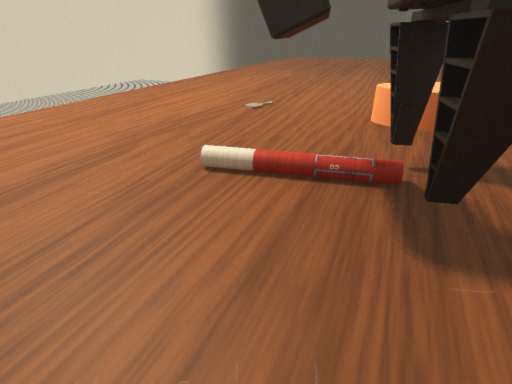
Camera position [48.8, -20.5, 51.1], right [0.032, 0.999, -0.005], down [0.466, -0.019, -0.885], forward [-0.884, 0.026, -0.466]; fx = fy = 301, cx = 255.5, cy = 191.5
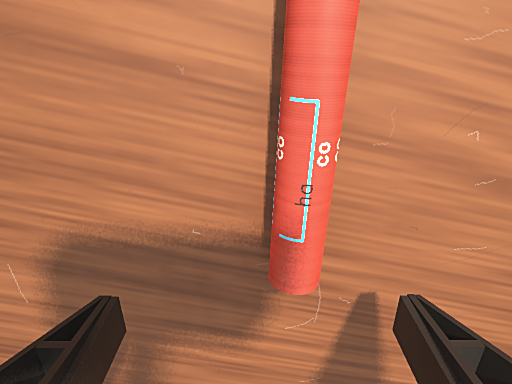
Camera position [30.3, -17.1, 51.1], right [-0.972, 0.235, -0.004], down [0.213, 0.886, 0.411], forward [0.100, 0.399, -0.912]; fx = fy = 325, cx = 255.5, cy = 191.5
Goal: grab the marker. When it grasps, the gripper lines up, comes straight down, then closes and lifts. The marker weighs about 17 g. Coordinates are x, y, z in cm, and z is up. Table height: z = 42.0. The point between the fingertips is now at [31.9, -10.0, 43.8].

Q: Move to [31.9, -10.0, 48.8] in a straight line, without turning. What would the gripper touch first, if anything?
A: Nothing
